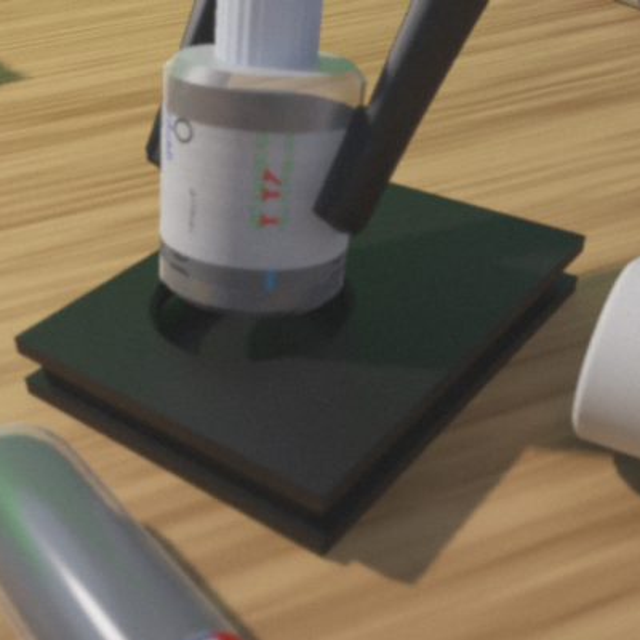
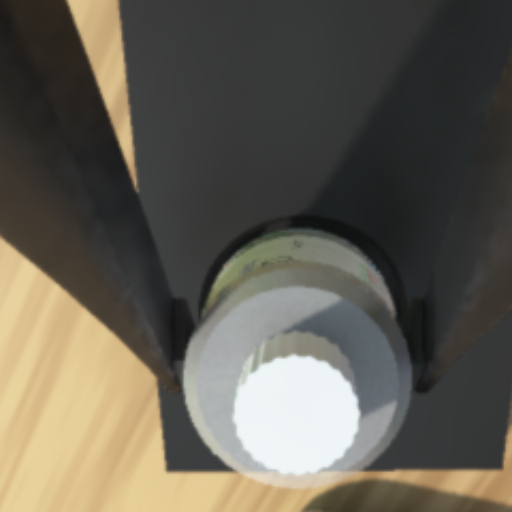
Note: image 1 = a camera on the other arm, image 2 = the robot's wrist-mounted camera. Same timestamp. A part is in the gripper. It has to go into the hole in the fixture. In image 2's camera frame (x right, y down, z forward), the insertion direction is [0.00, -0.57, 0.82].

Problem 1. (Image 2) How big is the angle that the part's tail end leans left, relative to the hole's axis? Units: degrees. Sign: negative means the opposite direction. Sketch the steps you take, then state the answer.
Leading end at (300, 321)
30 mm back along its center line: (298, 371)
If it were straight, that would be at (300, 408)
The difference has a component of 1.9 px left
At about 6.86 px/mm, that's 1.9 / 6.86 = 0.3 mm
Its tail end leans asin(0.3 / 30) = 1° that way, so its leading end points right
=> 1
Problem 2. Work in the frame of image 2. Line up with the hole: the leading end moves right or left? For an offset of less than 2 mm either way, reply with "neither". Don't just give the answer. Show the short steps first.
Leading end at (300, 321), hole at (303, 317)
Gap along the axis ≈ 2.8 mm
Pushed straight in, it lands at (299, 314)
Its miss has a component of 3.0 px left
Scale that way ≈ 5.74 px/mm
Offset = 3.0 / 5.74 = 0.5 mm
=> neither
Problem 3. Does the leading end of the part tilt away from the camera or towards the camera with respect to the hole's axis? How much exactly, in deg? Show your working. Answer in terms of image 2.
Leading end at (300, 321)
30 mm back along its center line: (298, 371)
If it were straight, that would be at (300, 408)
The difference has a component of 35.1 px towards the camera
At about 6.04 px/mm, that's 35.1 / 6.04 = 5.8 mm
Its tail end leans asin(5.8 / 30) = 11° that way, so its leading end points away from the camera
=> away, 11°
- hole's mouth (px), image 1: (251, 300)
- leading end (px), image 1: (250, 284)
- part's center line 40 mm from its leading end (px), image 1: (267, 43)
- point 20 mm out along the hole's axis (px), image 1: (245, 196)
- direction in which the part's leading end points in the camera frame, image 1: [-0.05, 0.87, 0.49]
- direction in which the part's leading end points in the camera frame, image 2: [0.01, -0.40, 0.92]
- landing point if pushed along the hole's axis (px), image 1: (251, 297)
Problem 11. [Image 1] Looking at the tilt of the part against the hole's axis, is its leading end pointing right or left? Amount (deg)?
left, 7°
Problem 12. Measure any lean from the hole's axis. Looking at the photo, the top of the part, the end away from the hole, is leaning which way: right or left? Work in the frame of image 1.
right
